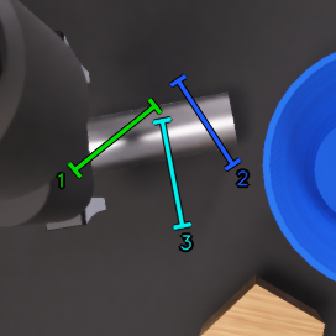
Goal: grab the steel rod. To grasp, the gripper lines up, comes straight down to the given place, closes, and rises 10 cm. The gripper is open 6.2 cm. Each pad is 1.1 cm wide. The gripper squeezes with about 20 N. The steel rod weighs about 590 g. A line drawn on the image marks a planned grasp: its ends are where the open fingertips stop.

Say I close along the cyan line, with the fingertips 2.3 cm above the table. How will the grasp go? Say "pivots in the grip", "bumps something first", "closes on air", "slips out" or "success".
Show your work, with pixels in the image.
Open fingertips: (162, 120) and (182, 225)
Way in: a finger hits the steel rod at (152, 119).
Answer: bumps something first
